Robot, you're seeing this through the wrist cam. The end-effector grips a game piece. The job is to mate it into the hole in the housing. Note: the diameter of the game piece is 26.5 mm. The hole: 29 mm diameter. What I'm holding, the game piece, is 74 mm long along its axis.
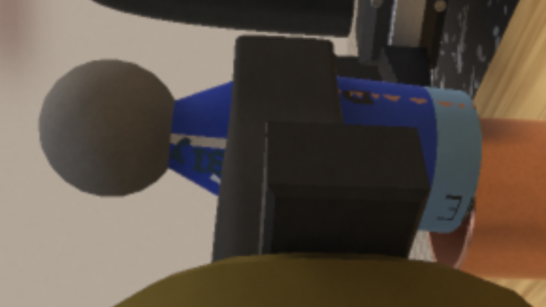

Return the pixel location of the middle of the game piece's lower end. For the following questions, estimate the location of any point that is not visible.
(452, 162)
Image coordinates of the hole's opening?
(446, 196)
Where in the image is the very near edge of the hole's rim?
(470, 199)
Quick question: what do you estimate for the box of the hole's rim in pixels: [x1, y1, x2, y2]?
[427, 123, 470, 269]
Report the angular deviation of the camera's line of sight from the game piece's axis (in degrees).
68°
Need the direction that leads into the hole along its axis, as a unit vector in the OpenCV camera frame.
[1.00, 0.04, 0.07]
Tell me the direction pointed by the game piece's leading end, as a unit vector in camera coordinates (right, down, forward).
[0.98, 0.09, 0.15]
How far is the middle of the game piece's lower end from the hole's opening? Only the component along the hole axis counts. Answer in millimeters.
1.4 mm
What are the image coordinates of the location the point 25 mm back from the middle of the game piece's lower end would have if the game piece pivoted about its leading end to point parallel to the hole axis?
(319, 156)
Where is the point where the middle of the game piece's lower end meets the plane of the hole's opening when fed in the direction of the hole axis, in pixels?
(459, 162)
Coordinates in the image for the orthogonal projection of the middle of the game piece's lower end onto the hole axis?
(440, 195)
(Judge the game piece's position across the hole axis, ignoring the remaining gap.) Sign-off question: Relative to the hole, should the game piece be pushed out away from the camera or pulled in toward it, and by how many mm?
Out away from the camera, 7.5 mm
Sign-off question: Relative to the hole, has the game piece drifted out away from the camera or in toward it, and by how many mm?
In toward the camera, 7.5 mm
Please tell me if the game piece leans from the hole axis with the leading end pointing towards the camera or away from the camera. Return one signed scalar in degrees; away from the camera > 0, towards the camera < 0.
5
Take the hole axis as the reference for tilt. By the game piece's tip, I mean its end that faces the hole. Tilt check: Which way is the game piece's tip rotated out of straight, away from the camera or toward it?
The tip is rotated 5° away from the camera.
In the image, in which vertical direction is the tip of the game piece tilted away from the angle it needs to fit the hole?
Down
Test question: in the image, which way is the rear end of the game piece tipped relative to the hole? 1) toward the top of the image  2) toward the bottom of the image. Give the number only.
1
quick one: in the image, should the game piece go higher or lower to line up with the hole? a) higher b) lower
b
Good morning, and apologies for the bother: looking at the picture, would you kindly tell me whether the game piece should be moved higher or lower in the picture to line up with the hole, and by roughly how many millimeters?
Lower, by 6.6 mm
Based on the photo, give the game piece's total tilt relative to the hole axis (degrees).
5°
